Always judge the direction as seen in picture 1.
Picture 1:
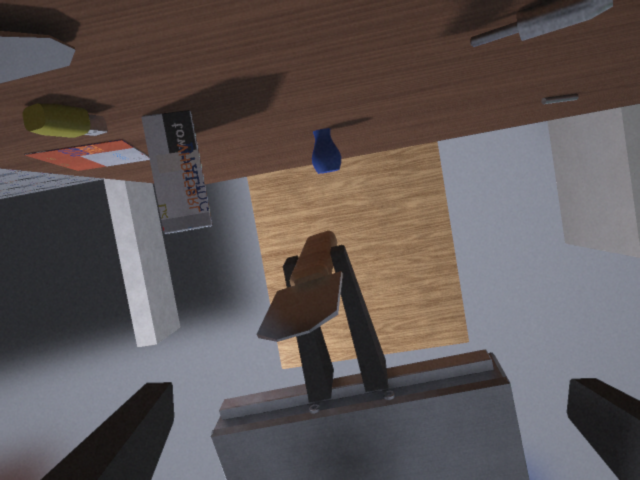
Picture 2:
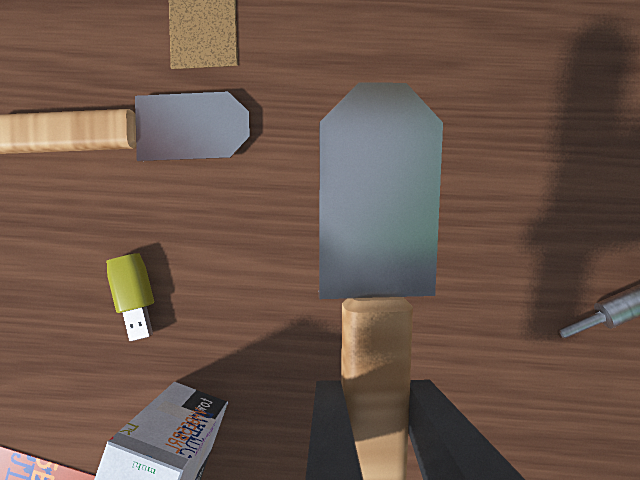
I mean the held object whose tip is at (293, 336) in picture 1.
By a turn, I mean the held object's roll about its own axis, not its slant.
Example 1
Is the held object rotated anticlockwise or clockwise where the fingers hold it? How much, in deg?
4 deg anticlockwise

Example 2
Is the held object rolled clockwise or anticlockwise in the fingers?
anticlockwise
